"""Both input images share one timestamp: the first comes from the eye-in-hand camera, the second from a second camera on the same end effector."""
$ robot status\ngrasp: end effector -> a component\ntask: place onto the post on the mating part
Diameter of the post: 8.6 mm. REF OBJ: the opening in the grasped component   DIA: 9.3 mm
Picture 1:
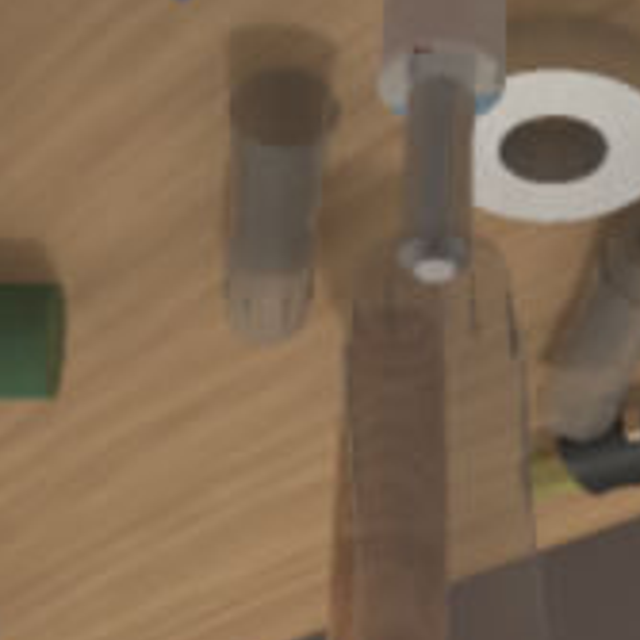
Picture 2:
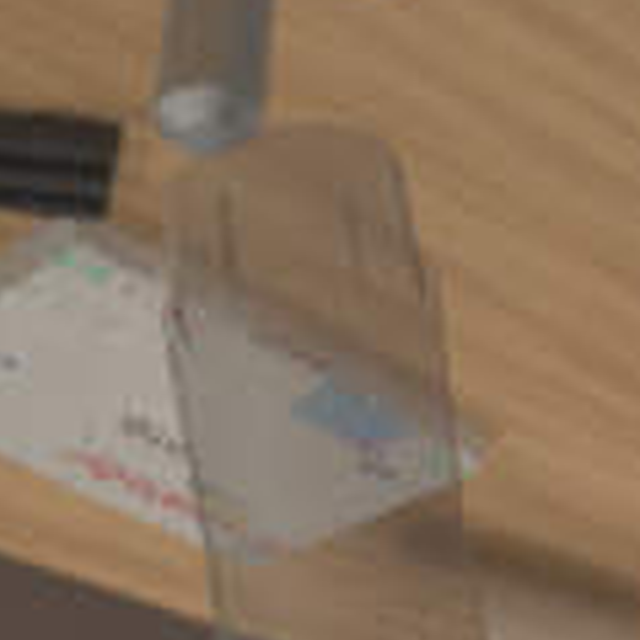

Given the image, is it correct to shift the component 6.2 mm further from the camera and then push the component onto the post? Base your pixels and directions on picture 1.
No. Swing the component's tail end 3° to the left and 9° further from the camera, pivoting on its leading end. Then make that move, and guide it straight on.
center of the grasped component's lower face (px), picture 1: (430, 281)
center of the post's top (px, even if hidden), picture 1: (434, 271)
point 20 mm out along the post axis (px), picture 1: (430, 419)
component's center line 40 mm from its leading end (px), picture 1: (449, 589)
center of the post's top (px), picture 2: (206, 140)
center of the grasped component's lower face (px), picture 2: (284, 192)
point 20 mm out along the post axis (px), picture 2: (188, 357)
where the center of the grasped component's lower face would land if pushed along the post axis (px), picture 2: (287, 131)
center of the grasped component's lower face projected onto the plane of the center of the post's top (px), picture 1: (432, 239)
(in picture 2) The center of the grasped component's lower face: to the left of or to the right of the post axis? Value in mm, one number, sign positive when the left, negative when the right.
-6.0
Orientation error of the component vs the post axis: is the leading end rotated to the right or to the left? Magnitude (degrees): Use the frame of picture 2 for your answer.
left, 9°
